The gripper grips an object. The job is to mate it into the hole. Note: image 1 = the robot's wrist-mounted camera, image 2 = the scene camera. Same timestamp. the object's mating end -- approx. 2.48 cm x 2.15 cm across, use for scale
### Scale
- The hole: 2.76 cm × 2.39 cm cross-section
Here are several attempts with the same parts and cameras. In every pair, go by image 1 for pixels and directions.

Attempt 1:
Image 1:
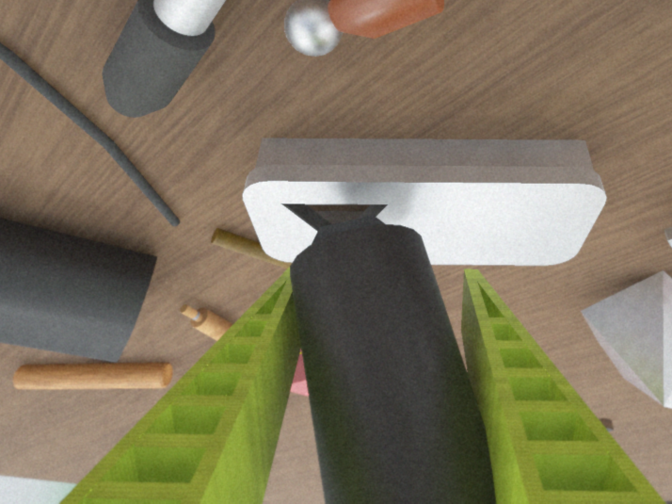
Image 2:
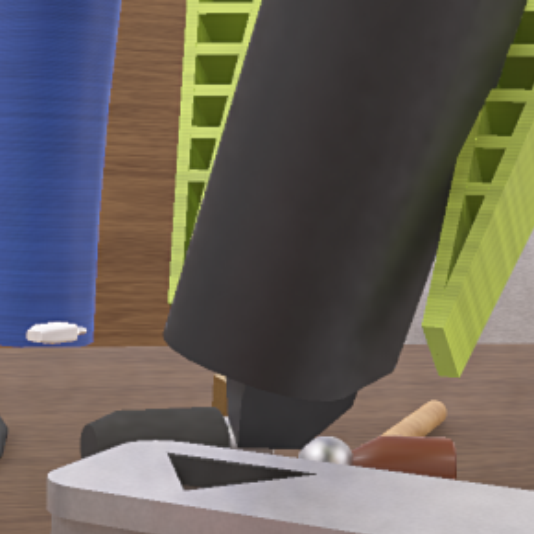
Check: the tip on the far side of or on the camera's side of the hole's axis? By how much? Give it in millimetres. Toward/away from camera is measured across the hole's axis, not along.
Camera's side, 5.1 mm

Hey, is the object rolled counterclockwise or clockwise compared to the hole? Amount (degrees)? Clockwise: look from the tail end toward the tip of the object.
0.0°

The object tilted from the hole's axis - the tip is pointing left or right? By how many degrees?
Left, 15.5°

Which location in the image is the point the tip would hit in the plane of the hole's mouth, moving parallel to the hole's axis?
(349, 211)

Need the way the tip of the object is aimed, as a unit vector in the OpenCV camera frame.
[-0.25, -0.77, 0.58]

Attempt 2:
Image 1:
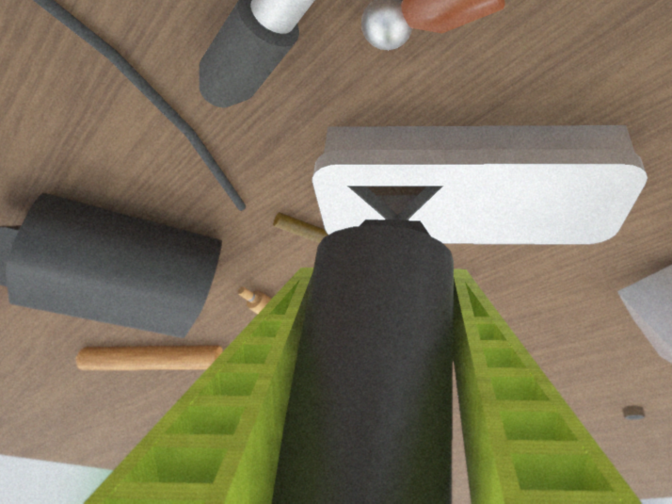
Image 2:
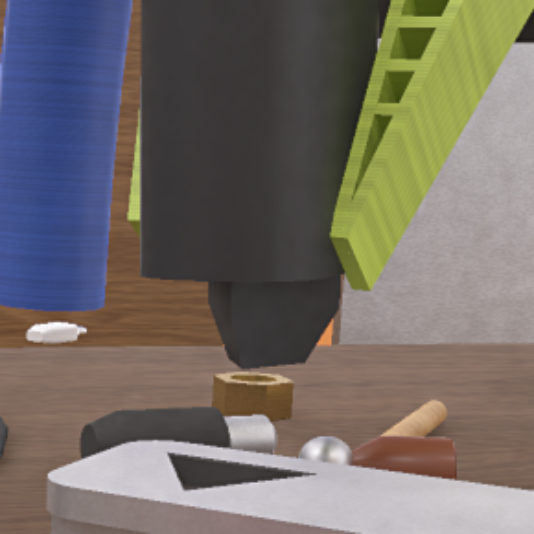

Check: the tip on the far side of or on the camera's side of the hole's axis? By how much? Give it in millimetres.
Camera's side, 12.8 mm

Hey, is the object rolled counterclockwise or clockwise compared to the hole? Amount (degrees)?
Counterclockwise, 1.5°

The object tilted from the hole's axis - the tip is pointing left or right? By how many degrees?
Right, 2.6°

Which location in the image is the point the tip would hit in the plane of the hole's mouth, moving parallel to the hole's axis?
(395, 176)

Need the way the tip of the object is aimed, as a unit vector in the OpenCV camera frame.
[0.08, -0.78, 0.62]

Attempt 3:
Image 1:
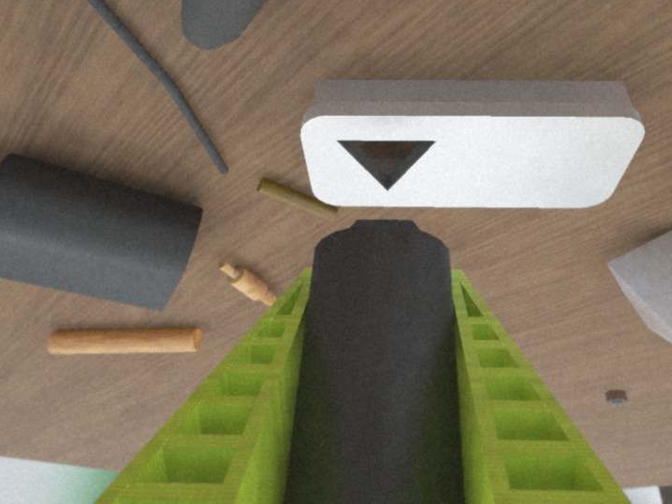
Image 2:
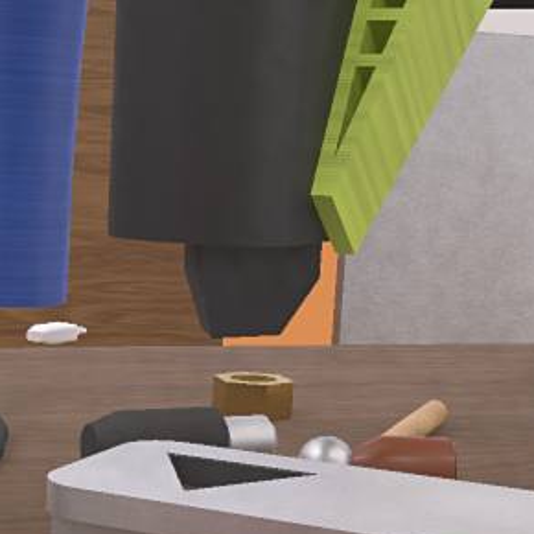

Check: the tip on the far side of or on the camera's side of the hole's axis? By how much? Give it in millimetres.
0.0 mm

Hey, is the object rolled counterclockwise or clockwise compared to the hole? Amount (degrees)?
0.0°

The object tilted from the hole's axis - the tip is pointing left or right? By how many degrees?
0.0°

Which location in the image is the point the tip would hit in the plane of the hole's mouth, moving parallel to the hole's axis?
(386, 158)

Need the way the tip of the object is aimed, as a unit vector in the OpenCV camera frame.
[0.02, -0.78, 0.62]

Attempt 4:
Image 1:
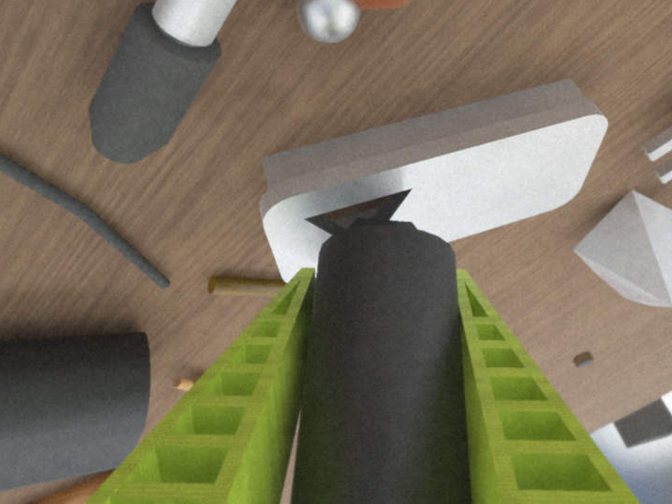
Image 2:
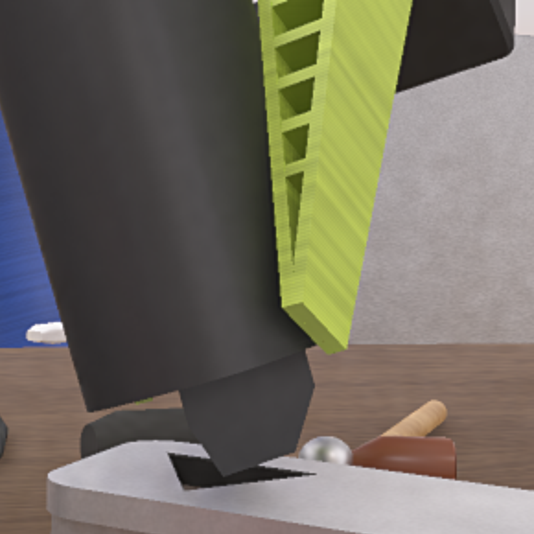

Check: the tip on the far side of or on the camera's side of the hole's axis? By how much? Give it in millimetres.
Far side, 3.2 mm

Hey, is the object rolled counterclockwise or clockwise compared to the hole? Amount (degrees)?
Clockwise, 7.0°

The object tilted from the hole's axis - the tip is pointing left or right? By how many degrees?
Right, 19.8°

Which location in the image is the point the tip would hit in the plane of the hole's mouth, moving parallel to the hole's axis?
(380, 221)

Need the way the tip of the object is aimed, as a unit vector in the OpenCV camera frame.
[0.02, -0.78, 0.62]
